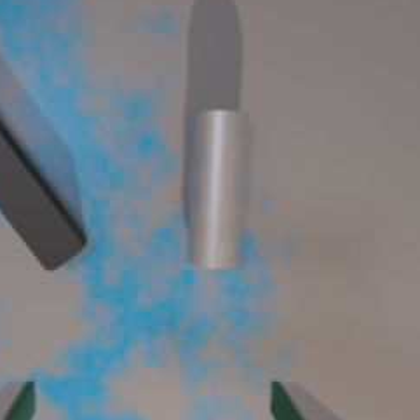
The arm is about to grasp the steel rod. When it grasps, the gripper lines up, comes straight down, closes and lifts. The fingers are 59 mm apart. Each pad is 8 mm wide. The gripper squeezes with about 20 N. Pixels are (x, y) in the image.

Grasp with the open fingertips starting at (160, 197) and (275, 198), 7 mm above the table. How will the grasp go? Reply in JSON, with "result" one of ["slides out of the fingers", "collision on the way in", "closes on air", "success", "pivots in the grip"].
{"result": "success"}
